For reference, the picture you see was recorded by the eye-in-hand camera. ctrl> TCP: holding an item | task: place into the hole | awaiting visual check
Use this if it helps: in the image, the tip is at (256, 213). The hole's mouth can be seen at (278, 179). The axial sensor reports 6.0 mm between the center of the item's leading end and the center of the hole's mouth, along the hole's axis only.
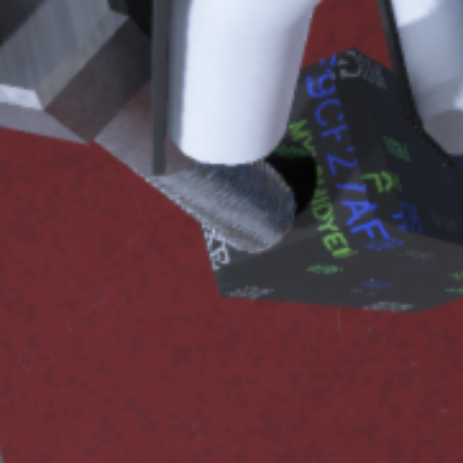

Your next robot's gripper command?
Swing the item's tail end 10 deg toward the bottom of the picture and 5 deg to the far side, pivoting on its tip. Move the item 0.36 cm toward the top of the picture and 0.14 cm to the far side. Then push it straight in.

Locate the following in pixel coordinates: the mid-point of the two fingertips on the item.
(49, 61)

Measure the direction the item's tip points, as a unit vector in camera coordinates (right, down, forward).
[0.32, 0.15, 0.93]

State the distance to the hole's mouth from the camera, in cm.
13.7 cm

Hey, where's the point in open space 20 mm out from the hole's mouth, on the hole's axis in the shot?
(189, 153)

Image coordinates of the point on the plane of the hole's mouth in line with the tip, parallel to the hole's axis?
(280, 218)

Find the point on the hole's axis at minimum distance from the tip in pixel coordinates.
(253, 172)

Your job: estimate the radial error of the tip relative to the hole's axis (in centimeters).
0.39

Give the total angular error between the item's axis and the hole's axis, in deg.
11
